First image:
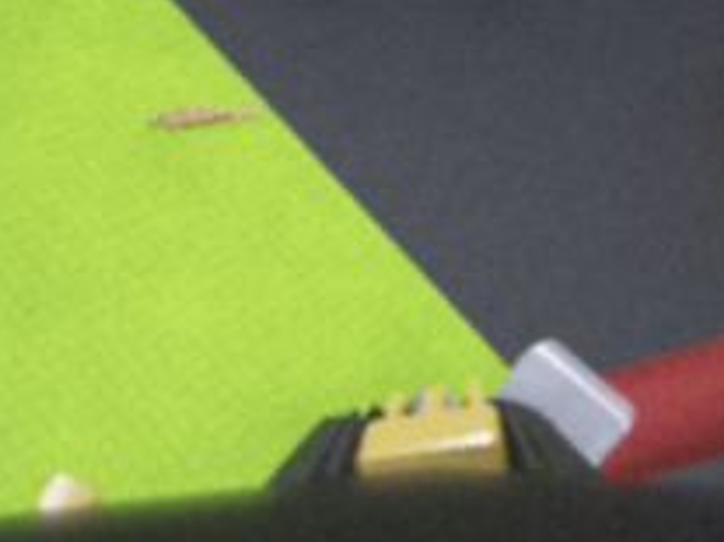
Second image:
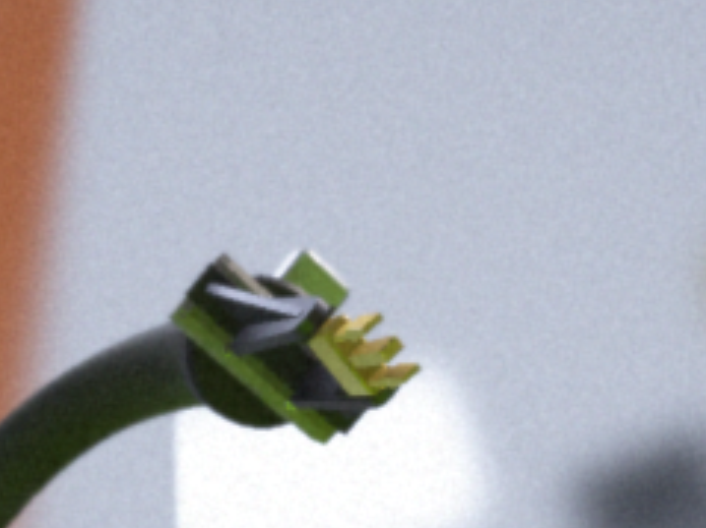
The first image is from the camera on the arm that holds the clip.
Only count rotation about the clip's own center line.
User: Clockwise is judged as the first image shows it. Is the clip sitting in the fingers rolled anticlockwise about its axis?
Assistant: Yes
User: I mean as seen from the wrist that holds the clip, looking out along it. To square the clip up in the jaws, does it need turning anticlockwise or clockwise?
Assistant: Clockwise
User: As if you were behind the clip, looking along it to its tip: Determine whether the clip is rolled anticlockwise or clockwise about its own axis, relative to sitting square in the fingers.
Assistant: Anticlockwise
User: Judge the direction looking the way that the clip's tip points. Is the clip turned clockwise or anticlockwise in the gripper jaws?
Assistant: Anticlockwise
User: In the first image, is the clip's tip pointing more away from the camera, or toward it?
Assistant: Away
